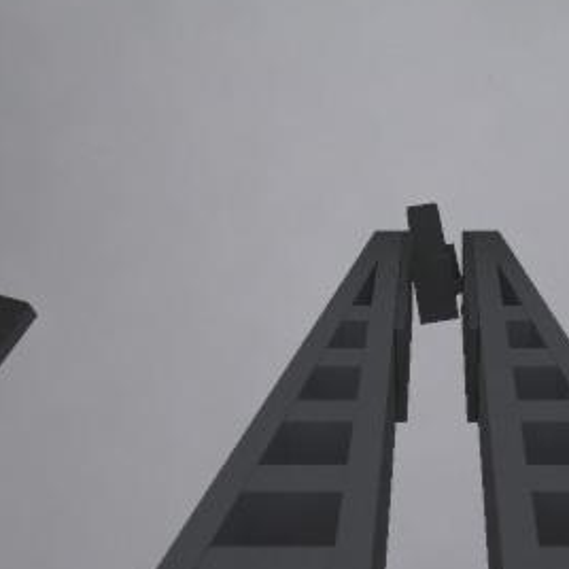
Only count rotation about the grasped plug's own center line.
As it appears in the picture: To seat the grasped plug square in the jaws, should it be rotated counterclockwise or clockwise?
Clockwise
